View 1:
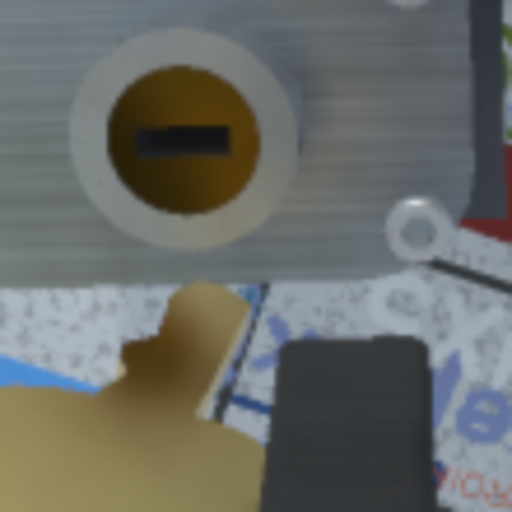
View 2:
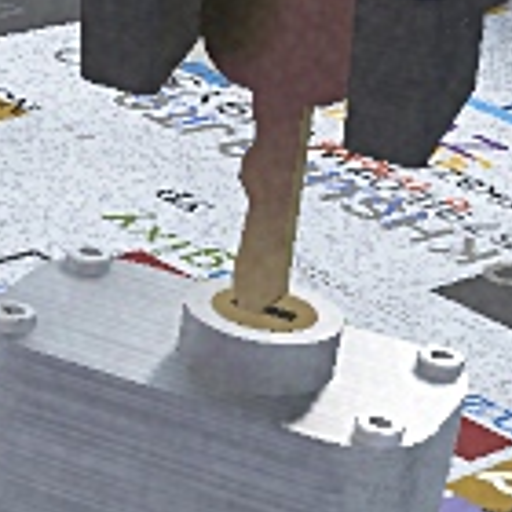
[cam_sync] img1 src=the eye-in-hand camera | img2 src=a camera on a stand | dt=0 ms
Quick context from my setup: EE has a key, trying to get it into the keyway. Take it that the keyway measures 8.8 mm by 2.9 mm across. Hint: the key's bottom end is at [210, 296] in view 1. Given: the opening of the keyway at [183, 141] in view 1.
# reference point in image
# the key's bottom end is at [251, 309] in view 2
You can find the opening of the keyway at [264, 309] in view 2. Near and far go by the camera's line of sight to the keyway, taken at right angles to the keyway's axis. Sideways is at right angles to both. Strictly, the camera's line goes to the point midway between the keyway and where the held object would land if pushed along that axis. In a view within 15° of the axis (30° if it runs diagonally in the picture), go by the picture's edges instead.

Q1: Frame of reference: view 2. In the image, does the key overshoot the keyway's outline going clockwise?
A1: Yes.
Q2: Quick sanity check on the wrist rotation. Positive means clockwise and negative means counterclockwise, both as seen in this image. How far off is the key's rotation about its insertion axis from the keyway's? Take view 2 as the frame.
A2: 13.1°
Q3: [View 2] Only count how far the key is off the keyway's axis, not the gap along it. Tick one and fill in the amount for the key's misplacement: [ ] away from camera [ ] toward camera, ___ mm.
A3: Toward camera, 13.2 mm
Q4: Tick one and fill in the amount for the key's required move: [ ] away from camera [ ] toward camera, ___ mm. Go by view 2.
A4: Away from camera, 13.2 mm
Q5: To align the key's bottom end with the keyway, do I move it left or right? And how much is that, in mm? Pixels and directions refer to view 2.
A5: 1.6 mm right
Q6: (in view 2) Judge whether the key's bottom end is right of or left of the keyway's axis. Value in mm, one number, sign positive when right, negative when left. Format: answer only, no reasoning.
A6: -1.6
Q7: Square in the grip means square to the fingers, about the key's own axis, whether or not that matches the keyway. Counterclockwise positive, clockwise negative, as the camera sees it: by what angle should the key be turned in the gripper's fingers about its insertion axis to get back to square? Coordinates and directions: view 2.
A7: 13.1°
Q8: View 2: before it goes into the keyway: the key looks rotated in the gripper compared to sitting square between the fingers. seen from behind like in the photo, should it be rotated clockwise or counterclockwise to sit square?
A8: counterclockwise
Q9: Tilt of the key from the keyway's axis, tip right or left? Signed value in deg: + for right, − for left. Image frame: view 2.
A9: 2.1
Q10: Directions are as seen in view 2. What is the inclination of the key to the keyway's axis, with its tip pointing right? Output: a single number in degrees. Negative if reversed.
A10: 2.1
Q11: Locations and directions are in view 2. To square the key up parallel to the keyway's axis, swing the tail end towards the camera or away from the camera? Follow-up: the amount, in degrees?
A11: 2.9° towards
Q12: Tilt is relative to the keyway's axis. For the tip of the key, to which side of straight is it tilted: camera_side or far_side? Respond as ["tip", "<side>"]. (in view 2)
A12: ["tip", "camera_side"]
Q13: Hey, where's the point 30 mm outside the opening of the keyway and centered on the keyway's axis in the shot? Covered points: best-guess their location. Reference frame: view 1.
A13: [113, 252]
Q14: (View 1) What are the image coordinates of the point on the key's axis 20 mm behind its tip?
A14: [158, 382]
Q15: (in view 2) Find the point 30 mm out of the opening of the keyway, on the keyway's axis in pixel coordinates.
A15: [303, 91]
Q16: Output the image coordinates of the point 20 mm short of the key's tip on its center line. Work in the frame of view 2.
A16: [273, 156]
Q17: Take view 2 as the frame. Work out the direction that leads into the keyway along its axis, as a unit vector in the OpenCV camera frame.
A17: [-0.11, 0.86, 0.50]
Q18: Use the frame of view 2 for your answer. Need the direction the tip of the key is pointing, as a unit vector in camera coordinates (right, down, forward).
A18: [-0.08, 0.89, 0.45]
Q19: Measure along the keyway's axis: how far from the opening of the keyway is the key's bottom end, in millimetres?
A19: 5.3 mm
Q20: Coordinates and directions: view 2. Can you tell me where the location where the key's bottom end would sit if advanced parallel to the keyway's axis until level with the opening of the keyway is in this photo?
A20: [245, 347]
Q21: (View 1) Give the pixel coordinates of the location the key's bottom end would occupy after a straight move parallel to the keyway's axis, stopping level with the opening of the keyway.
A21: [219, 275]
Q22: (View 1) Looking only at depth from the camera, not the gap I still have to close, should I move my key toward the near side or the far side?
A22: Toward the near side.
